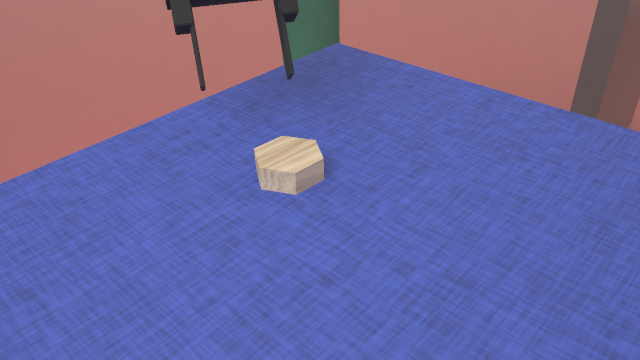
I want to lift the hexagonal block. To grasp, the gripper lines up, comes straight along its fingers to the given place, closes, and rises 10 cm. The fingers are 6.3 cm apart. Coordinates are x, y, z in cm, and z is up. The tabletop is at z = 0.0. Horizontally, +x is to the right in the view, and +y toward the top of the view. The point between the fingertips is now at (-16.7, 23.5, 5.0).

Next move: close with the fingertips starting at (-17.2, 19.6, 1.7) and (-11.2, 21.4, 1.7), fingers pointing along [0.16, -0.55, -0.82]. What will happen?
It slips out as the fingers close.
